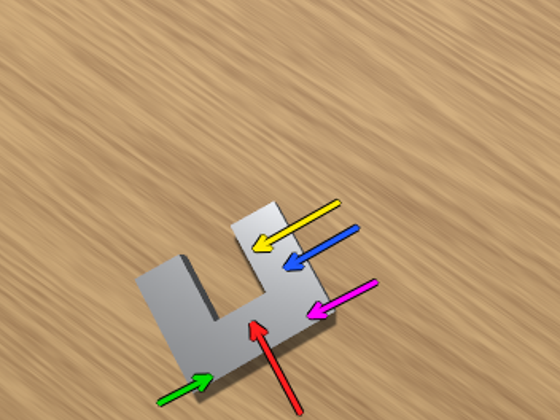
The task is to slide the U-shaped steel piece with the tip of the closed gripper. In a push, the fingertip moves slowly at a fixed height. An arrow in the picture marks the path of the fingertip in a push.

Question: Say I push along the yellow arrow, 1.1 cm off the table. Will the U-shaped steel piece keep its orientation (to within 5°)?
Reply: No
